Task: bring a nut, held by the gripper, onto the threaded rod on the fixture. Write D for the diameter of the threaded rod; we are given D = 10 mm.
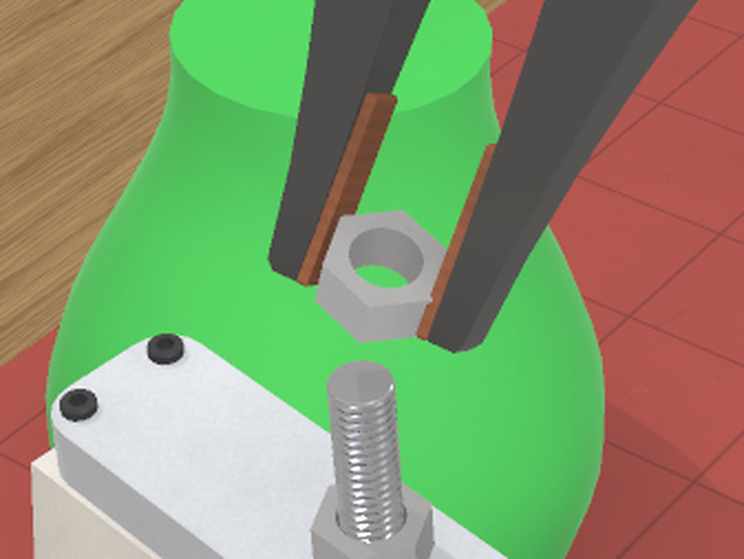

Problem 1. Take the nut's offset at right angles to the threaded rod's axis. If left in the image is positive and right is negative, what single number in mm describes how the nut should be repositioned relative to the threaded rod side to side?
+3.3 mm

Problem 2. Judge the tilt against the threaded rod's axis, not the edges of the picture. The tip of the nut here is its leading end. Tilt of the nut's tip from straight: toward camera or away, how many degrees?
Away, 13°

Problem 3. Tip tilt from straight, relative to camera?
13° away from the camera.

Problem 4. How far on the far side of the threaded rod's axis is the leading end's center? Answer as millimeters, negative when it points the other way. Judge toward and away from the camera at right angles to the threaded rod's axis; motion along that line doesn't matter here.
+1.8

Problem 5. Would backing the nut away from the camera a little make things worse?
Yes

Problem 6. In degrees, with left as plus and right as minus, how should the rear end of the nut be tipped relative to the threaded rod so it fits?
+11°

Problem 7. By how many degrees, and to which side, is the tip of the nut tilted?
11° to the left

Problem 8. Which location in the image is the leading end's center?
(376, 295)

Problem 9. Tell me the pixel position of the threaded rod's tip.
(360, 381)

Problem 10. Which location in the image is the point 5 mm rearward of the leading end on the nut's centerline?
(382, 273)

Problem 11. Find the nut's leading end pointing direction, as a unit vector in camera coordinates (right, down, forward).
[-0.13, 0.74, 0.66]

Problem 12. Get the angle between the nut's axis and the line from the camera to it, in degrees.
39

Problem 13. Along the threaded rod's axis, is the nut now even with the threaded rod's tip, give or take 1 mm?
no

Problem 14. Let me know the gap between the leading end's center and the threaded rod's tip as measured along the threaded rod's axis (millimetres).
14.1

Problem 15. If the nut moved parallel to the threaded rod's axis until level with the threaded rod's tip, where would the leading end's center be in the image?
(382, 371)

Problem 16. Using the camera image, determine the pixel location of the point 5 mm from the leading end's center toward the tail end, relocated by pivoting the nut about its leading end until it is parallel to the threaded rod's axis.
(374, 267)

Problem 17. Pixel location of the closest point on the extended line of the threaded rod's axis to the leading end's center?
(354, 305)

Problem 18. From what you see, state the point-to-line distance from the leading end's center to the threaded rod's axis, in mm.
3.8
